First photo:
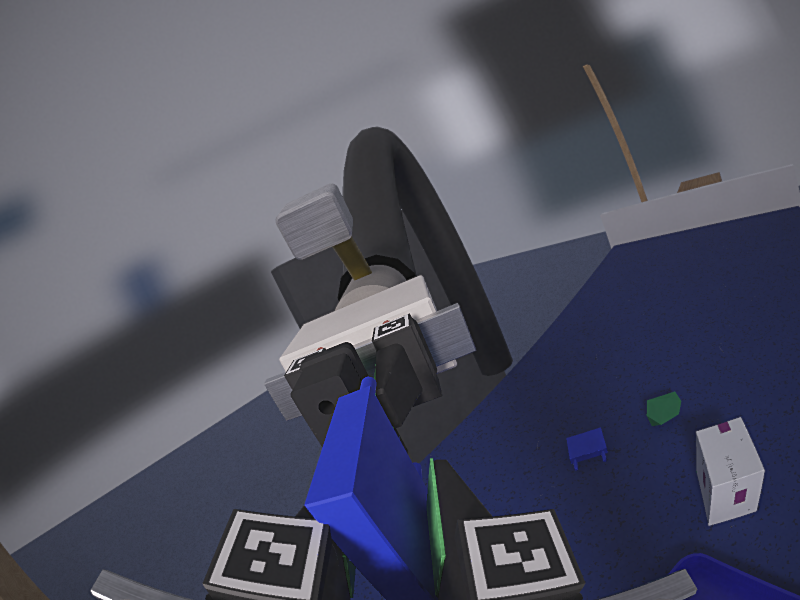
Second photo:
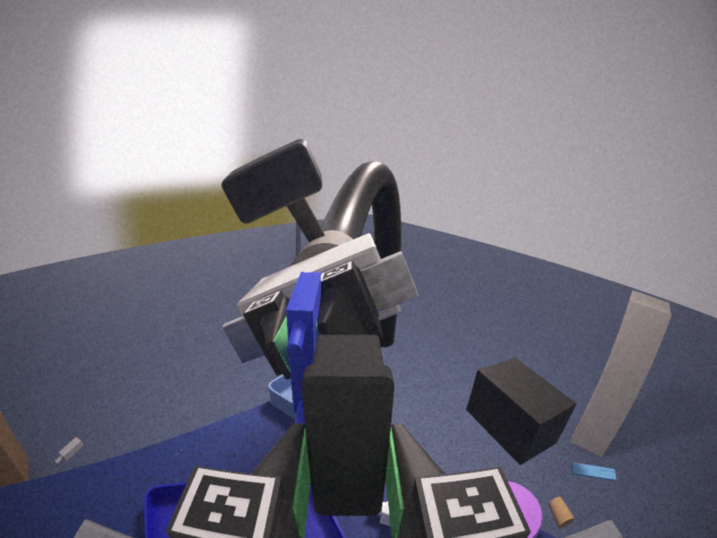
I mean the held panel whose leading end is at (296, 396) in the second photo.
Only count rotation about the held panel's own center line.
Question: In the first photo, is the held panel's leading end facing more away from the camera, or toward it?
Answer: away
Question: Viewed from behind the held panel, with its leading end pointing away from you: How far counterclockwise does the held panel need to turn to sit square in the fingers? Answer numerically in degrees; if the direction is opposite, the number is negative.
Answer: -25
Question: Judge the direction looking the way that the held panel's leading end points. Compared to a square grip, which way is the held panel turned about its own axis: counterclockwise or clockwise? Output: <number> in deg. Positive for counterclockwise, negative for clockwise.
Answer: 25
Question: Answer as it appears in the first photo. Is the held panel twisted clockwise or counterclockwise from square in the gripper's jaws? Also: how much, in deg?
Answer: counterclockwise, 25°
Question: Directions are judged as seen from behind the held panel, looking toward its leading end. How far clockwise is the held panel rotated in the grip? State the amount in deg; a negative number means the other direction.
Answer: -25
